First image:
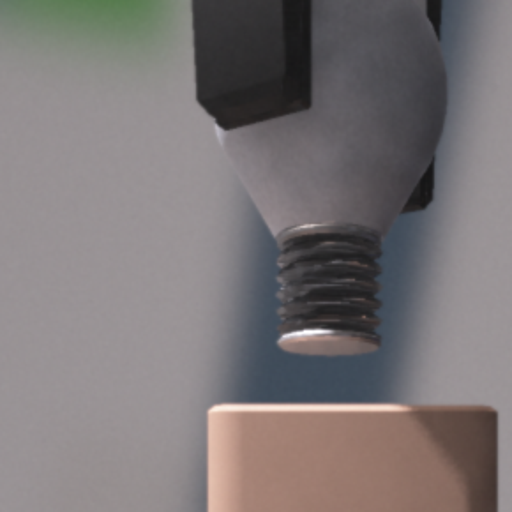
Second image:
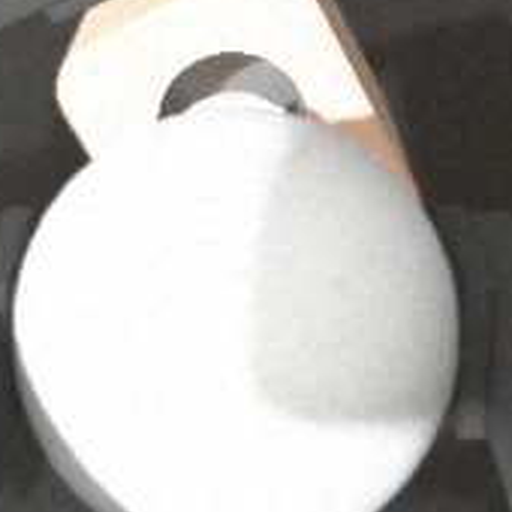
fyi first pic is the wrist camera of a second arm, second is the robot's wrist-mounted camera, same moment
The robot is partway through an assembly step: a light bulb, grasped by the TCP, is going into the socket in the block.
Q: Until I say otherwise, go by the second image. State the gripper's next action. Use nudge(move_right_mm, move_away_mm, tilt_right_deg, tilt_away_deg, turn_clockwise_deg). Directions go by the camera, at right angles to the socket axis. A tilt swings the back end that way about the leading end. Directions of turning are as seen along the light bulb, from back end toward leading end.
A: nudge(-0.4, -0.5, 0, 0, 0)
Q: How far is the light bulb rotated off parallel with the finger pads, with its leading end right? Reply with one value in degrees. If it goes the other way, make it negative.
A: 0
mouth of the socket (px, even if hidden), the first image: (326, 413)
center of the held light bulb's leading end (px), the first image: (329, 347)
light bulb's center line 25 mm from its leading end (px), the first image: (329, 188)
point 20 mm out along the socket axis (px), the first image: (325, 286)
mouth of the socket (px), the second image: (232, 124)
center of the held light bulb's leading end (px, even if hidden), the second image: (236, 160)
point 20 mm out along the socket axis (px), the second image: (232, 189)
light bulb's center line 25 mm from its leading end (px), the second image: (236, 257)
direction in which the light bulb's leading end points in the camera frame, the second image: [-0.01, -0.32, 0.95]
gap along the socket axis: 1.04 cm
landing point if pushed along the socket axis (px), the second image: (235, 128)
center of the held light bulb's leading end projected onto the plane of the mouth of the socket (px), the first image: (329, 413)
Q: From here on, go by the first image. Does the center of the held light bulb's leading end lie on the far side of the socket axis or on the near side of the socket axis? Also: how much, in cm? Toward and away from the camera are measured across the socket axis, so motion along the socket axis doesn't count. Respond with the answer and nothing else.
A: 0.01 cm to the far side
